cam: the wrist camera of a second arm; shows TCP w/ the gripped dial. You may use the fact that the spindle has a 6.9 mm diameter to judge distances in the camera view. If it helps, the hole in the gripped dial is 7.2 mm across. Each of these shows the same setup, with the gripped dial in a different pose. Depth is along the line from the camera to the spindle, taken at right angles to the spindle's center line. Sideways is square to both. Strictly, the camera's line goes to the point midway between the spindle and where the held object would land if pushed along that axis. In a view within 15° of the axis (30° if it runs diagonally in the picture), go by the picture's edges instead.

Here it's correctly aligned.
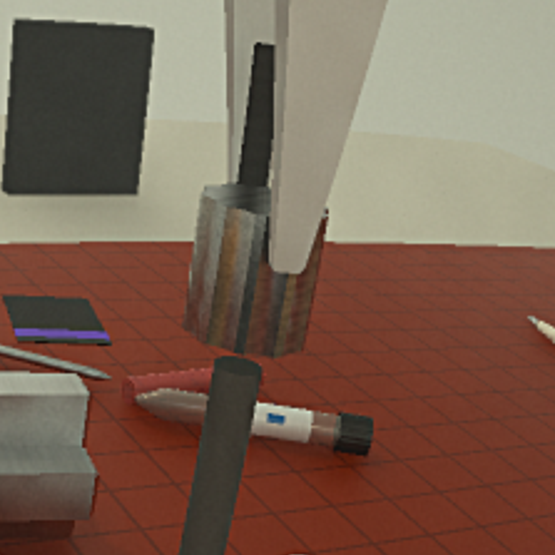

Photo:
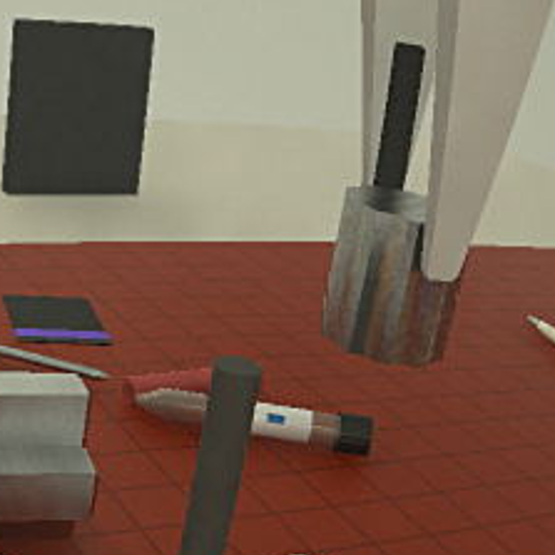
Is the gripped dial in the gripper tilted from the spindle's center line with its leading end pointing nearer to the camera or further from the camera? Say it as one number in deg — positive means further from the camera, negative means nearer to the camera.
0
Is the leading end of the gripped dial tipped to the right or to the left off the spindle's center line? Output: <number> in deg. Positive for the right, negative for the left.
-1
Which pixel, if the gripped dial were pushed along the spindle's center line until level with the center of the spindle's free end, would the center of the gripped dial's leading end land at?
(367, 398)
